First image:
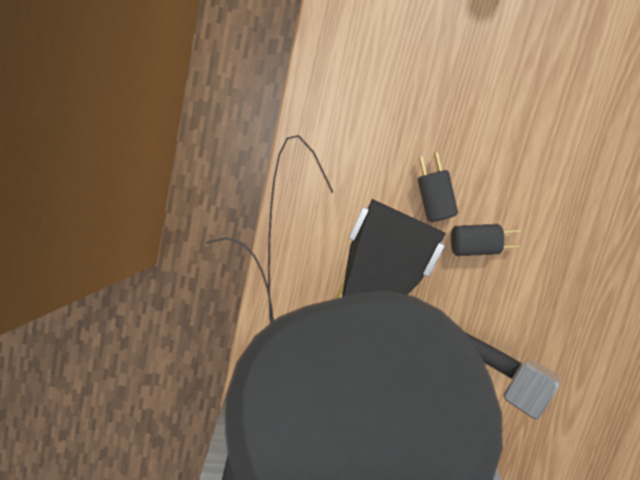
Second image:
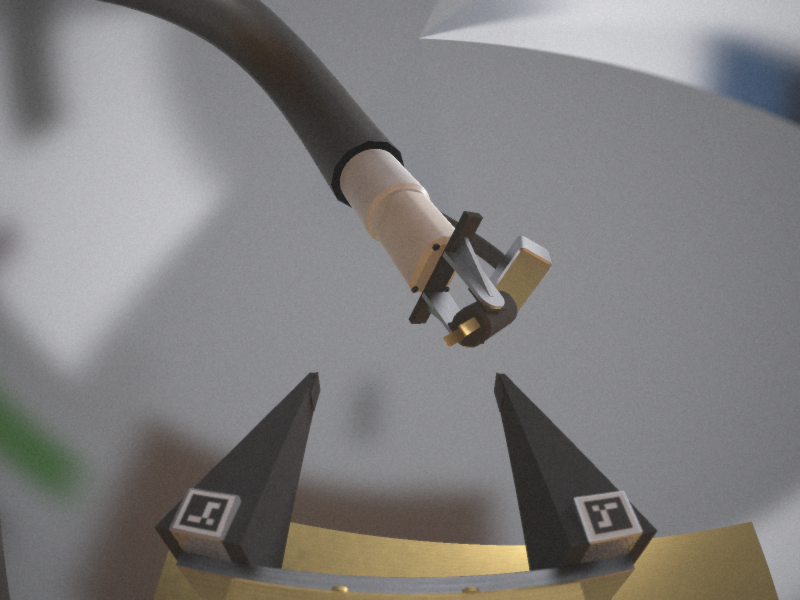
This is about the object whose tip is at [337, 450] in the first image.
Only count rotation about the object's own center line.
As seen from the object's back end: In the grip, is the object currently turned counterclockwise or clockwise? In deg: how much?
17.7 degrees counterclockwise
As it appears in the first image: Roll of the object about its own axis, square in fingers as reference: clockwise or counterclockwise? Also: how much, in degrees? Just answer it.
17.7 degrees counterclockwise
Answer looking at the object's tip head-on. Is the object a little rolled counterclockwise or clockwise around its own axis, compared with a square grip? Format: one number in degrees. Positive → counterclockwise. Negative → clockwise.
-17.7
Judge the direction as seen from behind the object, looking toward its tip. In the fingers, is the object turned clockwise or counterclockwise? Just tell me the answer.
Counterclockwise
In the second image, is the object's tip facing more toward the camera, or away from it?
Toward
